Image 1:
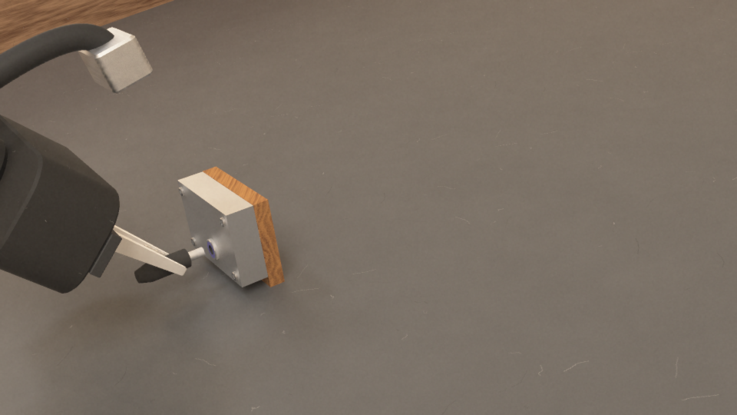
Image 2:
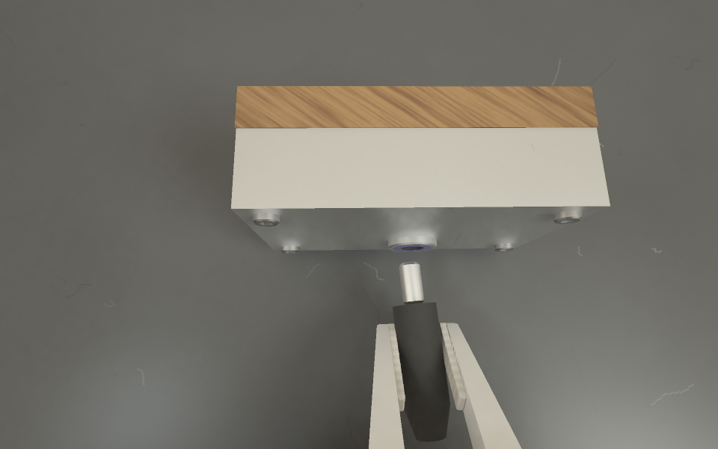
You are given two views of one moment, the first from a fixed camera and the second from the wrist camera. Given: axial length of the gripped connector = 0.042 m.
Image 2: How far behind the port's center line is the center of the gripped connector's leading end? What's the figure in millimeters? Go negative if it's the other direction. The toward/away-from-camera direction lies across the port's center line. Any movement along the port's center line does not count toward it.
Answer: -0.6
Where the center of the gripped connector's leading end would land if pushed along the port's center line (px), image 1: (210, 248)
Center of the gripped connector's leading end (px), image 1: (203, 251)
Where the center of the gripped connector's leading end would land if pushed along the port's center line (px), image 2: (408, 248)
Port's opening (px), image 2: (412, 248)
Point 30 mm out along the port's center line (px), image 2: (418, 366)
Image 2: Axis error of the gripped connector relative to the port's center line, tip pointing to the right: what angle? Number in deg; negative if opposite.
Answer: -5
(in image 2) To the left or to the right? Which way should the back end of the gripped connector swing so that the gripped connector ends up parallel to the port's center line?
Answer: Left
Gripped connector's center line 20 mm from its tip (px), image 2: (418, 341)
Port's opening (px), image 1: (211, 249)
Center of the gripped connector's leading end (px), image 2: (408, 262)
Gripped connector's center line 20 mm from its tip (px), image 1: (172, 263)
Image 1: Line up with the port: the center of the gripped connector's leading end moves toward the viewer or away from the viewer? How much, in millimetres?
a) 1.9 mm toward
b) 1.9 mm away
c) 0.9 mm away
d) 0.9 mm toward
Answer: d
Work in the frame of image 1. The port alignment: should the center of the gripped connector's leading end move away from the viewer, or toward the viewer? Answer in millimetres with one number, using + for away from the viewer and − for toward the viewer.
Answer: -0.9
